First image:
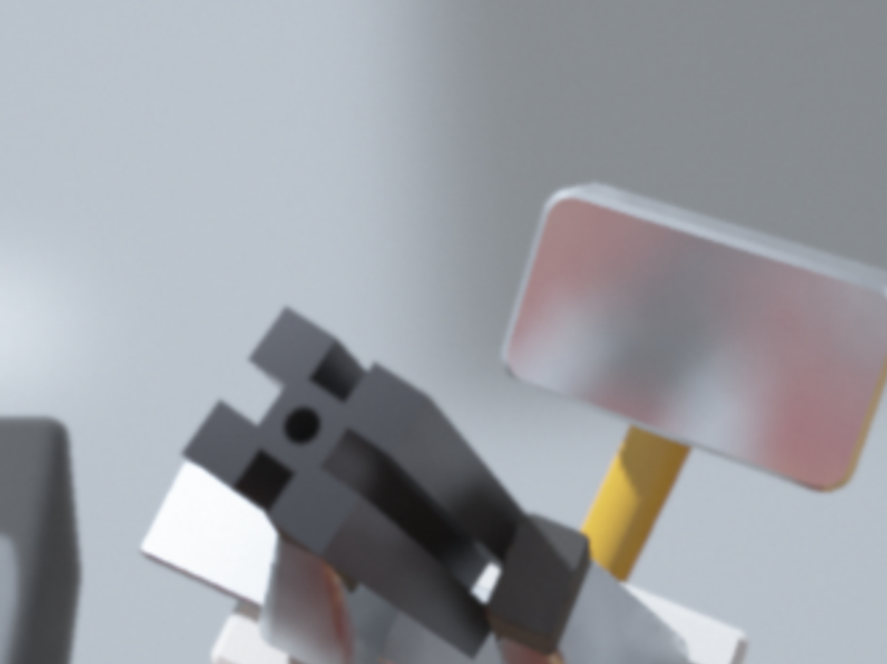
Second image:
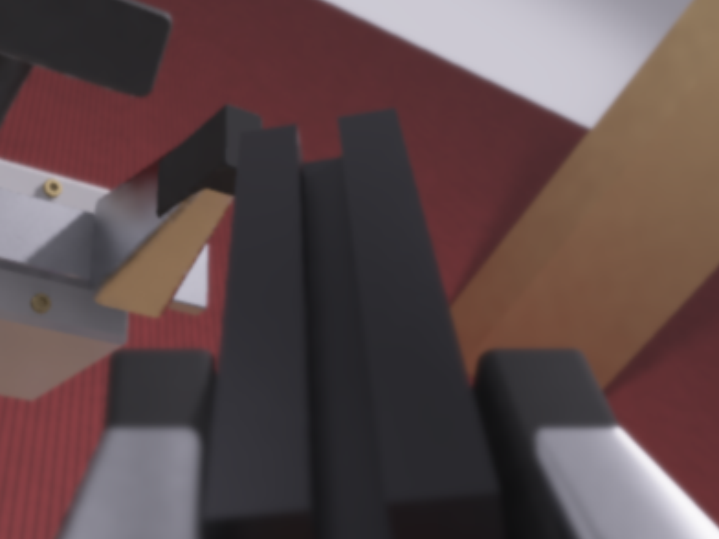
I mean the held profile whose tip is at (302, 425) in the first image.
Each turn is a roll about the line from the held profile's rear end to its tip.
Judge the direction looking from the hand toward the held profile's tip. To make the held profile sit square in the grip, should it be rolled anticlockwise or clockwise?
clockwise
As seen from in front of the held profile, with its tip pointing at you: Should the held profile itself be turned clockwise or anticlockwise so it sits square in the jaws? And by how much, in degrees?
anticlockwise, 12.0°
